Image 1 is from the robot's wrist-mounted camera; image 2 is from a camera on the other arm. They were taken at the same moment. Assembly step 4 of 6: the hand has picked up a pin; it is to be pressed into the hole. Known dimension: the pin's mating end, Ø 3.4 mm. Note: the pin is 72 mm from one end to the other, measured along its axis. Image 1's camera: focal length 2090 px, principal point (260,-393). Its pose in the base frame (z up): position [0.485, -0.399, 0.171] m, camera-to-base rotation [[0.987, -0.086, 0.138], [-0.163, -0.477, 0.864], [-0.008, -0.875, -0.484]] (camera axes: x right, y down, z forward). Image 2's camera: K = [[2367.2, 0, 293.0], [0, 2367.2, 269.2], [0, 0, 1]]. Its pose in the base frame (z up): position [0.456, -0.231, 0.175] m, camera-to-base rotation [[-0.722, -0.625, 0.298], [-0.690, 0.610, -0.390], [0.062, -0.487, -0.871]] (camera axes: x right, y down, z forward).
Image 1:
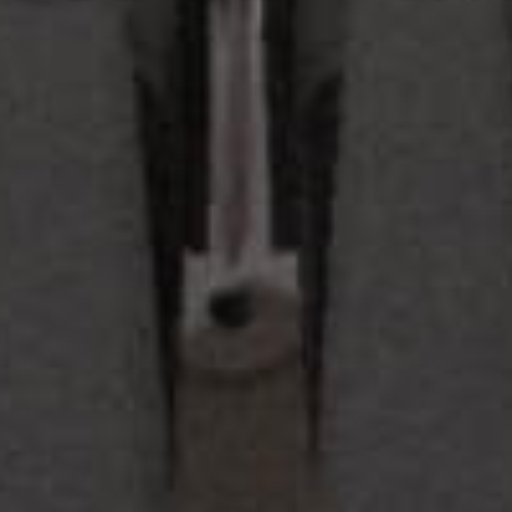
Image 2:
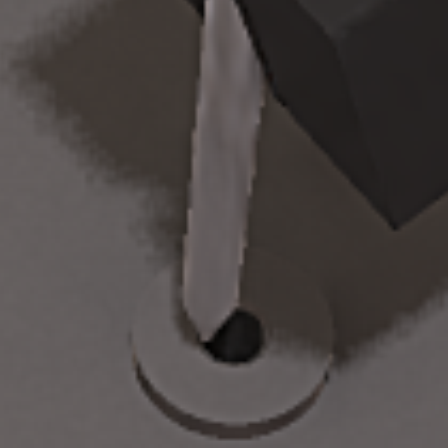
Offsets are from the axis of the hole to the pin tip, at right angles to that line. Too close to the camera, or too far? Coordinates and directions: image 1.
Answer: Too far.
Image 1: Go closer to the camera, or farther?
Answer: Closer.
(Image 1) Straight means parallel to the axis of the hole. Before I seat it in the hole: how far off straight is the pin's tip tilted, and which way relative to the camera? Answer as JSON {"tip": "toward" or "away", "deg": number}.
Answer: {"tip": "away", "deg": 2}
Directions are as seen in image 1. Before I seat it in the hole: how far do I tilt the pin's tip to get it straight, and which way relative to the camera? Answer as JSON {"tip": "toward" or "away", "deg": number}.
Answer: {"tip": "toward", "deg": 2}
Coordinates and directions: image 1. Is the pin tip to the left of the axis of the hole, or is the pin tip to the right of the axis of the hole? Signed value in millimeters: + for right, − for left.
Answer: 0
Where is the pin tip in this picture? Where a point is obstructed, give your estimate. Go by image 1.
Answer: (231,267)
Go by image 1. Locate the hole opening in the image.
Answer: (232,306)
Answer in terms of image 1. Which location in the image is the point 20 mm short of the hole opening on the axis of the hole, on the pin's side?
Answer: (228,111)
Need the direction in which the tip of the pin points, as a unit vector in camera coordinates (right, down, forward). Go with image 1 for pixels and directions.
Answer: [-0.01, 0.85, 0.52]
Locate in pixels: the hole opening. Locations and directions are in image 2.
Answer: (233,332)
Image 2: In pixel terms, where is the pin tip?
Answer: (205,338)
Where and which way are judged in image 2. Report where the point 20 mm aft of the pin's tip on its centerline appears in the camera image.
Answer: (224,154)
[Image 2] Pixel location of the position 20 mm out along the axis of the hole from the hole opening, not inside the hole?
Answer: (248,163)
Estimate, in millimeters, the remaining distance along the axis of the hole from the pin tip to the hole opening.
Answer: 2 mm
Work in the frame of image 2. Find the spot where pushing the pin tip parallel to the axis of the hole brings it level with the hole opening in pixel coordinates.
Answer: (204,352)
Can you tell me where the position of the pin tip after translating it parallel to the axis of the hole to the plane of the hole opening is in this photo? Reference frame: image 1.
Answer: (232,283)
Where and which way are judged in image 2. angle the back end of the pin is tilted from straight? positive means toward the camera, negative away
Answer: -2°
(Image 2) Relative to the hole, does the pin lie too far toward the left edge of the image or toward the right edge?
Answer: It lies too far toward the left edge.
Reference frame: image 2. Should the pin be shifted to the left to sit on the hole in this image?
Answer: No
